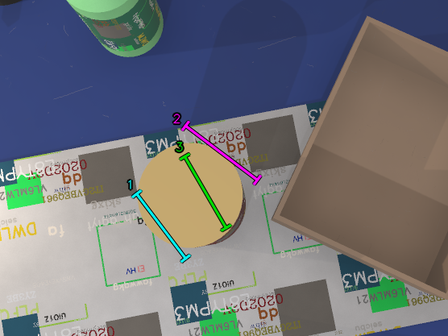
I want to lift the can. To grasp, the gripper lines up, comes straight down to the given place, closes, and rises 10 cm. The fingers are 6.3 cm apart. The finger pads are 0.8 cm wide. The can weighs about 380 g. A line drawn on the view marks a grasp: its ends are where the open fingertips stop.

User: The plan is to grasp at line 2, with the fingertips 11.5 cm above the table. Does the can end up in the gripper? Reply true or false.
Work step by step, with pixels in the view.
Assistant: Open fingertips: [185, 125] and [257, 179]
Way in: clear.
Between the pads: nothing. They close 0.5 cm short of it.
Answer: false
